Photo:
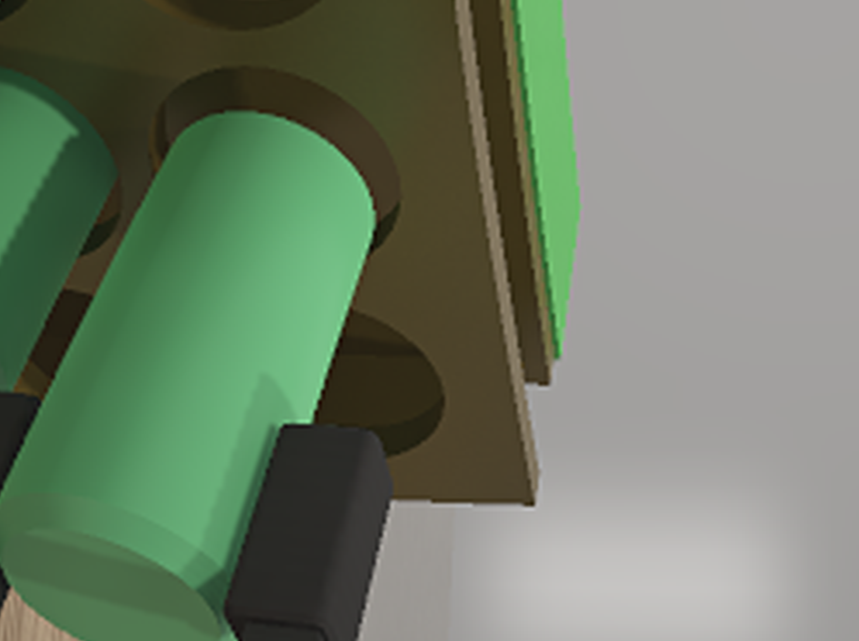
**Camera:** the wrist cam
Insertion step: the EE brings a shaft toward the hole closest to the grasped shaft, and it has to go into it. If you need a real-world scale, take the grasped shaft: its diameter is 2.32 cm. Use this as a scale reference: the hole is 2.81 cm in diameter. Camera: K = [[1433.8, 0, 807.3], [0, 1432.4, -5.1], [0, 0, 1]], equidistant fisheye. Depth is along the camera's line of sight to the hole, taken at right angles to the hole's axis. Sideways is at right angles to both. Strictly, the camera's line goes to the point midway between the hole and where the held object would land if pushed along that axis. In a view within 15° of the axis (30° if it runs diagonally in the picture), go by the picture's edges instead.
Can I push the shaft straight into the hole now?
Yes. It's lined up and straight, so slide it straight in.
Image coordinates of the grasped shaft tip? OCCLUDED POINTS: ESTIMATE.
(273, 187)
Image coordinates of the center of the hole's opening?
(272, 175)
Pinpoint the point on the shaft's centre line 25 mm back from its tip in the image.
(201, 360)
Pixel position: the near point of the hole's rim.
(310, 80)
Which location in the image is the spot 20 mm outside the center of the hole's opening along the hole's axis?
(220, 308)
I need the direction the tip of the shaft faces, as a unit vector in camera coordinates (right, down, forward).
[0.00, -0.54, 0.84]
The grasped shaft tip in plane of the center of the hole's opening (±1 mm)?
yes
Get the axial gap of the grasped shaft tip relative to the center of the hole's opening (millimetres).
1
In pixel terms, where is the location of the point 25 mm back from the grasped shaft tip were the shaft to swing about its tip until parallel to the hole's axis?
(208, 359)
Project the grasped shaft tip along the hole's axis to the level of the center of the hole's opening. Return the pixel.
(274, 184)
